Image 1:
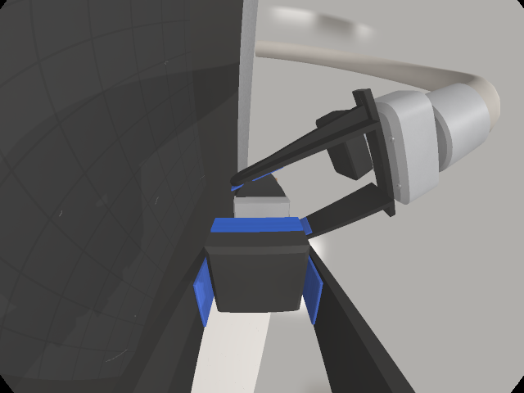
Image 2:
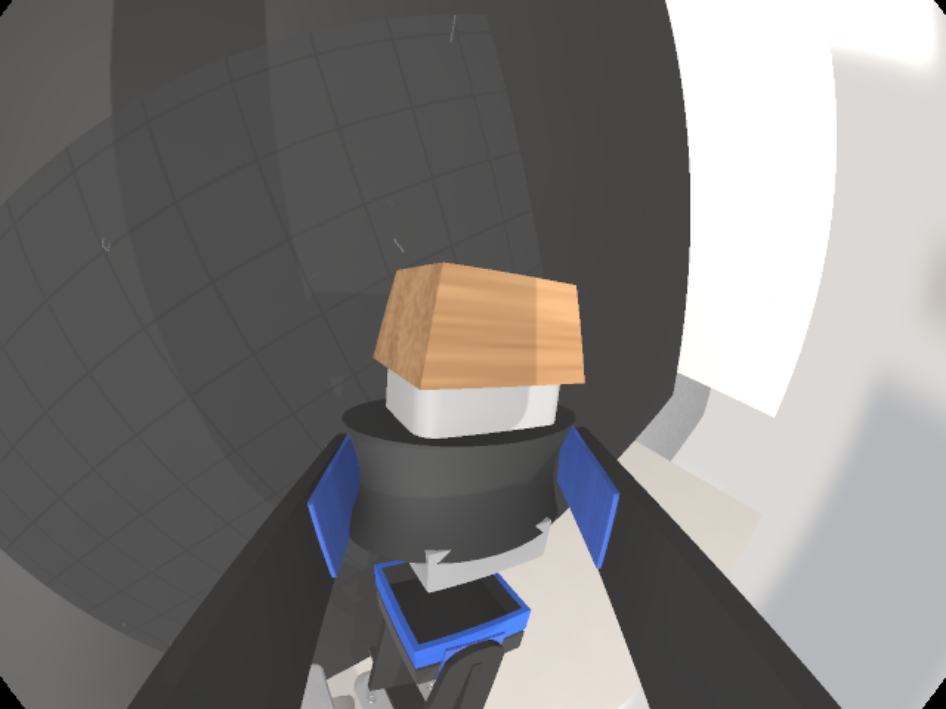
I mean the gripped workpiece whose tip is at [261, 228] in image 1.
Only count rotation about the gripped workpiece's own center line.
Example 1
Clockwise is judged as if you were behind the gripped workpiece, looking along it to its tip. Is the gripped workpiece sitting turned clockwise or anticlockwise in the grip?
Anticlockwise
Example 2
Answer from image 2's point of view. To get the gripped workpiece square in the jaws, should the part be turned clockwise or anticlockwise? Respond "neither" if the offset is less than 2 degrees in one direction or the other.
Clockwise
